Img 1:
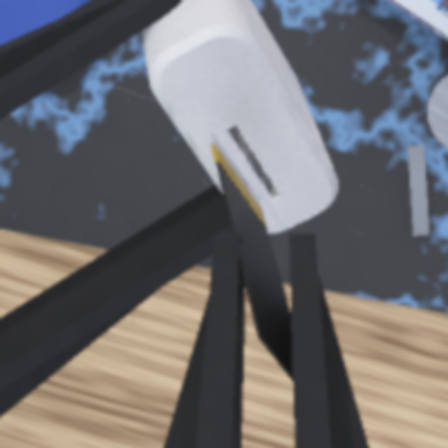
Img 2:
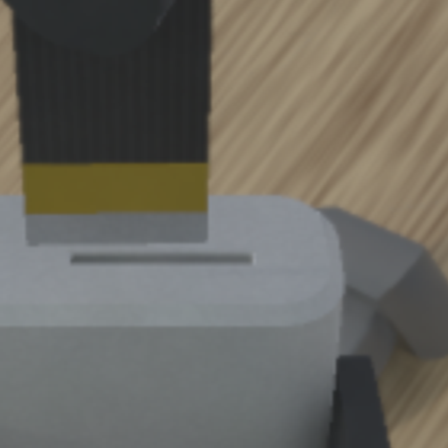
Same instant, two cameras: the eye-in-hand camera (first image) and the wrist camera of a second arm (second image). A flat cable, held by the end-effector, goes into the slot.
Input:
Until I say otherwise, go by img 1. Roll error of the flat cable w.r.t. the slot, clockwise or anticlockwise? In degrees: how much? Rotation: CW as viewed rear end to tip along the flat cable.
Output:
1° anticlockwise
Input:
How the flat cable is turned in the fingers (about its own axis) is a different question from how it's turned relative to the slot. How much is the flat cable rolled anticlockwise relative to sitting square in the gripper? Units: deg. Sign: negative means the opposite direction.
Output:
26
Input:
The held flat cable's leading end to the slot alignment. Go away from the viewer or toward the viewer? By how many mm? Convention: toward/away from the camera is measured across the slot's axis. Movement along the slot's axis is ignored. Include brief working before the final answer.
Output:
Img 1: tip at [234, 166], slot at [254, 163]
Img 2: tip at [117, 241], slot at [161, 257]
Let g be the gap along the axis, d the offset away from img 1's camera, and s the offset to the right in img 1
s ≈ -3.9 mm
In img 1 it looks -0.6 mm out along the axis: 0.56 g + 0.83 d + 0.01 s = -0.6
In img 2 it looks 1.6 mm out along the axis: 0.76 g - 0.16 d + 0.62 s = 1.6
Solving: g = 4.5 mm, d = -3.7 mm
Answer: 3.7 mm away
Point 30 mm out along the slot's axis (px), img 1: [282, 258]
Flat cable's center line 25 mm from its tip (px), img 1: [255, 246]
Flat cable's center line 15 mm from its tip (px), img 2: [114, 119]
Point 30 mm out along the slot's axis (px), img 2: [162, 8]
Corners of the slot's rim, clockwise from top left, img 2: [71, 252], [251, 252], [252, 262], [70, 262]
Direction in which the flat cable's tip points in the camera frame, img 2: [0.00, 0.78, 0.62]
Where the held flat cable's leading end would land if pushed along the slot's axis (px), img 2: [117, 275]
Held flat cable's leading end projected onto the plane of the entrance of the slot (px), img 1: [230, 154]
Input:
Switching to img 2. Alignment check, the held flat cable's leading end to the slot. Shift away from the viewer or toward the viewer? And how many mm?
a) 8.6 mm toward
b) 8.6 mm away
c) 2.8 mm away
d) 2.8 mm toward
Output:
c
